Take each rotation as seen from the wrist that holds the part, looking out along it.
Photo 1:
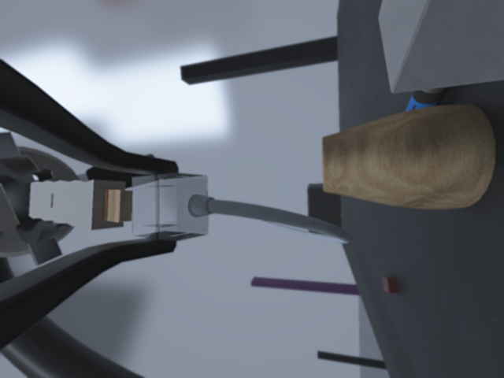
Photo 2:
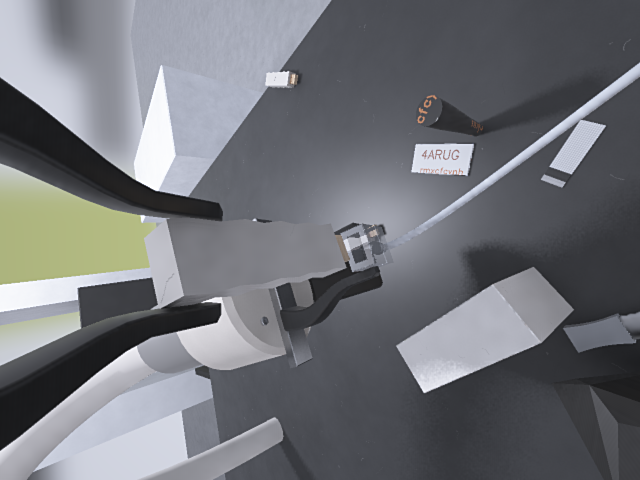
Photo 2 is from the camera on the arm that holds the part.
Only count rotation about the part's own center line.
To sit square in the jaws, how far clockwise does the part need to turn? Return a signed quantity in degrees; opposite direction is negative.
19
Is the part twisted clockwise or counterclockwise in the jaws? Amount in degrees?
Counterclockwise, 19°
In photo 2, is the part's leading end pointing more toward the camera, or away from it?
Away
